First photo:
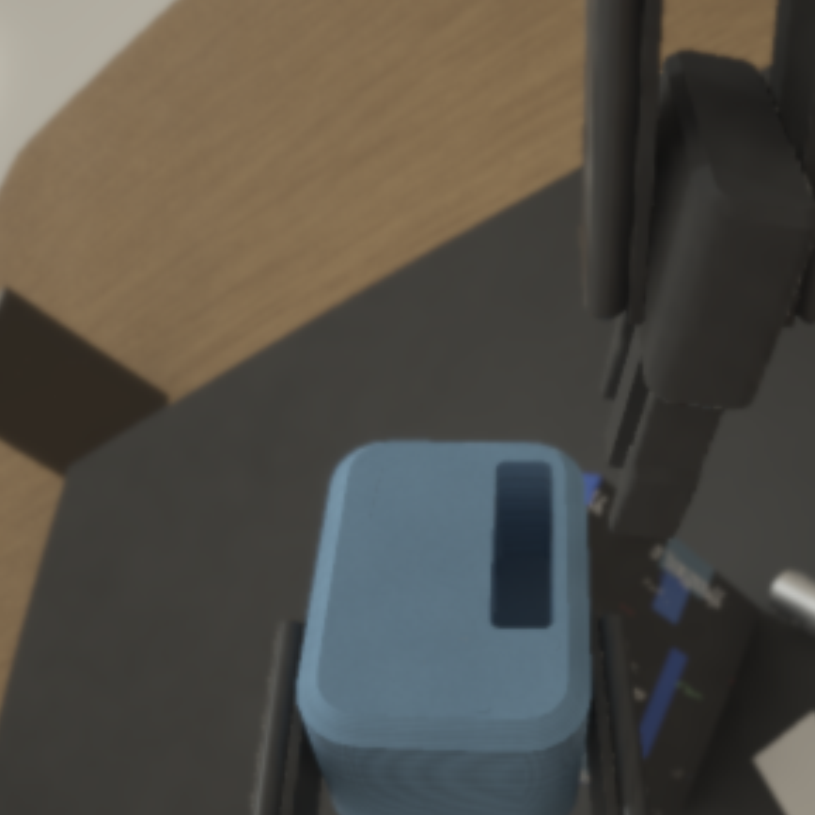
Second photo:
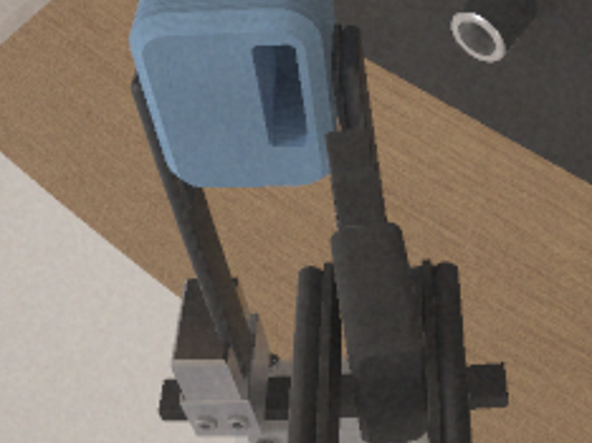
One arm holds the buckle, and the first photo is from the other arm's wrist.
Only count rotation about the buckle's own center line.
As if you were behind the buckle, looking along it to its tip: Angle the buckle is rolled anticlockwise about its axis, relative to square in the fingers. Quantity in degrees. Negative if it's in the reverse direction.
0
